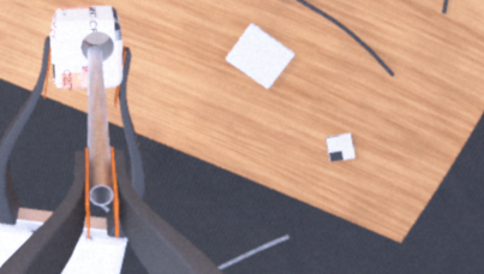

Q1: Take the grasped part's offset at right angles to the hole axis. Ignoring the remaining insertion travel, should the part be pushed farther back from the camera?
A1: No.
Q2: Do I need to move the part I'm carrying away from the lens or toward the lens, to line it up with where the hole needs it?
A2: I need to move it toward the lens.
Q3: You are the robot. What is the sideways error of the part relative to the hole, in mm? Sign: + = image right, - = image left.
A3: -1.6 mm
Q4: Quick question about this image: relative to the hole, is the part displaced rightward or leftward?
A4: It's displaced leftward.
